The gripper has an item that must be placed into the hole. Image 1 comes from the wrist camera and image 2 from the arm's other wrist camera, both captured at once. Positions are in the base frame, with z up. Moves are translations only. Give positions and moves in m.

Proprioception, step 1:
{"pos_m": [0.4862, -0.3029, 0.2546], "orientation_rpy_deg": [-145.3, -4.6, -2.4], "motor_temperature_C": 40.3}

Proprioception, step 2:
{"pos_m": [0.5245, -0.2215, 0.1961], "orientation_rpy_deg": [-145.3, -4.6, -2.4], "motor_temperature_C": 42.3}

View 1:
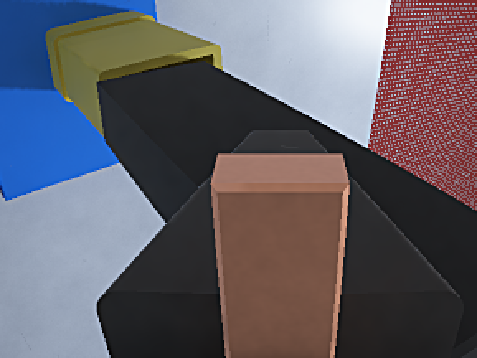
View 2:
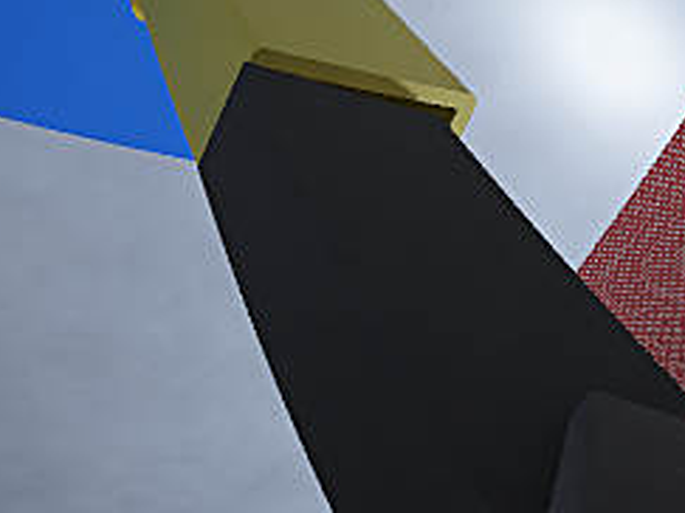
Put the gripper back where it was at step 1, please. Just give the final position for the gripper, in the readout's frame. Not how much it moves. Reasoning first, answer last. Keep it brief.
Now at [0.5245, -0.2215, 0.1961]
Move by [-0.0383, -0.0814, 0.0585]
x: 0.5245 - 0.0383 = 0.4862
y: -0.2215 - 0.0814 = -0.3029
z: 0.1961 + 0.0585 = 0.2546
Answer: [0.4862, -0.3029, 0.2546]
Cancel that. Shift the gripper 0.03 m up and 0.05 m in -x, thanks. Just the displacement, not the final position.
[-0.0500, 0.0000, 0.0300]
